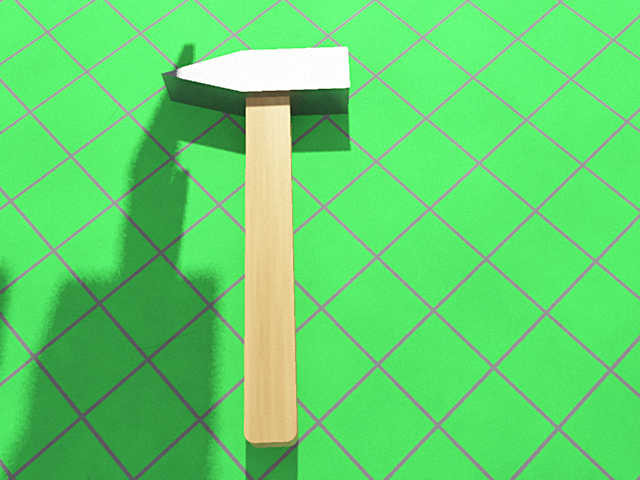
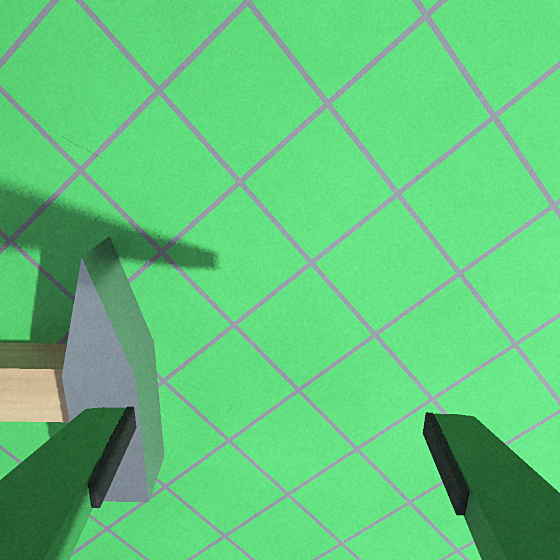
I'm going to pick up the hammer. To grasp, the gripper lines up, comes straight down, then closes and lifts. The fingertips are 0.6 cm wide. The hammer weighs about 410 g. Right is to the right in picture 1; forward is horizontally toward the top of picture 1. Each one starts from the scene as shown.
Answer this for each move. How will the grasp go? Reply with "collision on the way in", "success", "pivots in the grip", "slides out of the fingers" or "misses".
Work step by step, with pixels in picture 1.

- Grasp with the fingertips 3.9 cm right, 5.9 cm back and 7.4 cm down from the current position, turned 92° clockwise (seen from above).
Open fingertips: (215, 91) and (329, 91)
Their height above the table: 0.4 cm
Way in: a finger hits the hammer at (329, 63).
Answer: collision on the way in

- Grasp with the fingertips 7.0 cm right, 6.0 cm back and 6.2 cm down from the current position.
Open fingertips: (327, 33) and (331, 132)
Their height above the table: 1.5 cm
Way in: clear.
The fingers overlap it by 1.0 cm from their tips.
Width at the pads: 2.4 cm
Once gripped, the pads press on it head-on.
Weight: about 410 g
Center of mass: (274, 100), 3.1 cm horizontally from the middle of where it's gripped
The pads can hold that.
Answer: success
